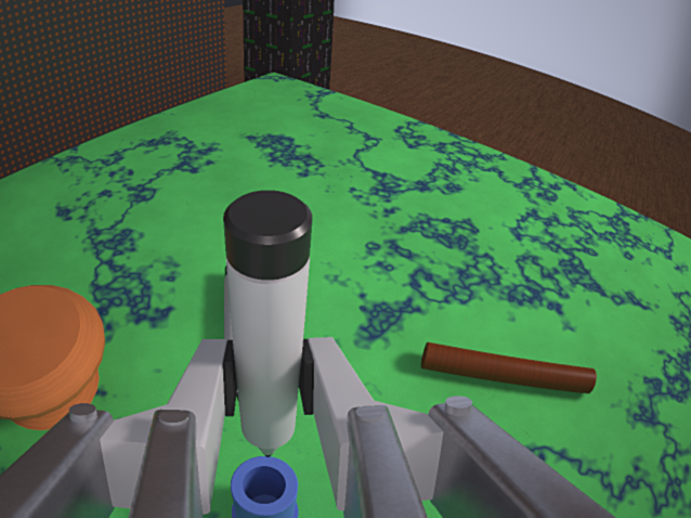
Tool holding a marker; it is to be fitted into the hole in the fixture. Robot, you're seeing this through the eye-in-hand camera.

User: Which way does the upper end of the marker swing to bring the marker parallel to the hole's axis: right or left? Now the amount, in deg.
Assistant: 0 degrees
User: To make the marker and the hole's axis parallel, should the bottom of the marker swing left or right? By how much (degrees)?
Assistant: 0 degrees
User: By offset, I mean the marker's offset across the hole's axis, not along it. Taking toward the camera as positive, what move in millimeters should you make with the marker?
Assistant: 1.5 mm
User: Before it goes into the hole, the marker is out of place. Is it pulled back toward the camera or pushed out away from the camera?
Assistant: Pushed out
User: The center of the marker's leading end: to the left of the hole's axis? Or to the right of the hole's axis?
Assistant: right
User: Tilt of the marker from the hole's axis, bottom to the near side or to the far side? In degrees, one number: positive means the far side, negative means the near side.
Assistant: 0
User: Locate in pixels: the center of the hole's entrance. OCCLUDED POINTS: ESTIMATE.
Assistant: (264, 484)
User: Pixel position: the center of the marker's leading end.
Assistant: (268, 455)
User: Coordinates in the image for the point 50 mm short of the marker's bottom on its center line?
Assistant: (267, 376)
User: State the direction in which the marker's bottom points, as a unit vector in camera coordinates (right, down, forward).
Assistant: [-0.01, 0.83, 0.56]
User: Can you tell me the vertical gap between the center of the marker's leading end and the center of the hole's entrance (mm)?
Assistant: 25.8 mm
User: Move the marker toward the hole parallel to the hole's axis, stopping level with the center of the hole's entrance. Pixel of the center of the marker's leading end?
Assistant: (268, 481)
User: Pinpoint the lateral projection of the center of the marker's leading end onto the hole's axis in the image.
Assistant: (263, 459)
